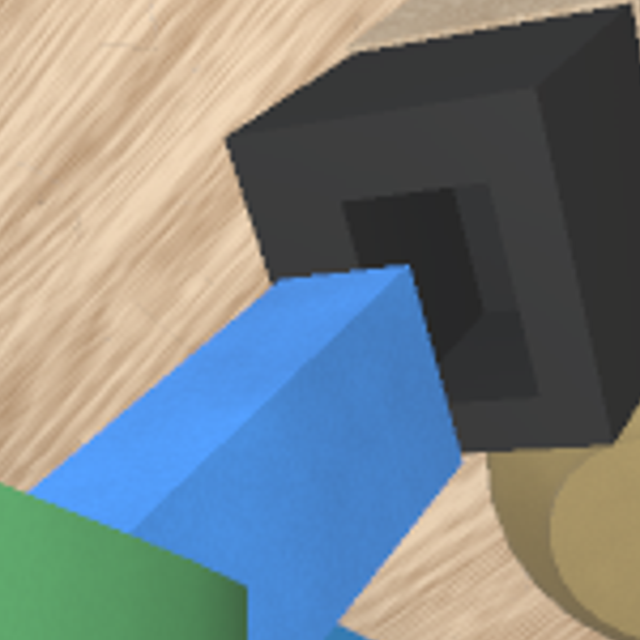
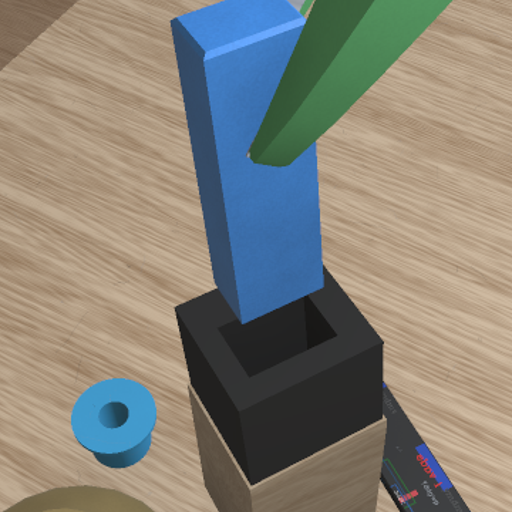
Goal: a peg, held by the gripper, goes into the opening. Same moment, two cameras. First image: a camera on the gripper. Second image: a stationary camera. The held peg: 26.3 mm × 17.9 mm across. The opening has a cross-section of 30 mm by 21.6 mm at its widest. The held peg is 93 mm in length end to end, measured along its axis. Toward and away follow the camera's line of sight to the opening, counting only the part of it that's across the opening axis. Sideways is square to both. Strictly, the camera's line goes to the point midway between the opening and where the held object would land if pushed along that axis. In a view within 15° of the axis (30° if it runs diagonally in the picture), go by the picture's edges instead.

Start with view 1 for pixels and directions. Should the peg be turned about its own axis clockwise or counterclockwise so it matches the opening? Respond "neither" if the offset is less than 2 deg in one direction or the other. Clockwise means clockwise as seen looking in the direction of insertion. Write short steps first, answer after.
Across its leading end, its midline runs from (350, 278) to (401, 453)
Matched to the opening, that would run from (350, 278) to (401, 453)
So it's rolled about 0°
Final answer: neither
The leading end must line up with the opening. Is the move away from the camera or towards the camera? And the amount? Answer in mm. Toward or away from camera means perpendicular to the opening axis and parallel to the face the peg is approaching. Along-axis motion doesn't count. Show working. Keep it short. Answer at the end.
View 1: leading end at (377, 368), opening at (441, 301)
View 2: leading end at (269, 287), opening at (277, 331)
Let g be the gap along the axis, d the offset away from view 1's camera, and s the offset to the right in view 1
s ≈ 0.0 mm
In view 1 it looks 11.6 mm out along the axis: 0.54 g + 0.84 d = 11.6
In view 2 it looks -0.9 mm across the axis (right is positive): -0.85 d - 0.53 s = -0.9
Solving: g = 19.8 mm, d = 1.1 mm
Final answer: towards, 1.1 mm
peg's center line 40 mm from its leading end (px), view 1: (223, 527)
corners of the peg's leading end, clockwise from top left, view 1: (296, 284), (406, 271), (455, 450), (349, 456)
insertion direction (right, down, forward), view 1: [0.35, -0.55, 0.76]
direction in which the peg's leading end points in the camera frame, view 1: [0.36, -0.55, 0.75]
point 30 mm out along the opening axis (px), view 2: (270, 265)
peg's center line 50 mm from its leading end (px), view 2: (254, 159)
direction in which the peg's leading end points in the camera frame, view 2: [0.04, 0.69, 0.72]
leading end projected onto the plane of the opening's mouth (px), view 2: (273, 330)
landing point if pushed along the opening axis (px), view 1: (437, 305)
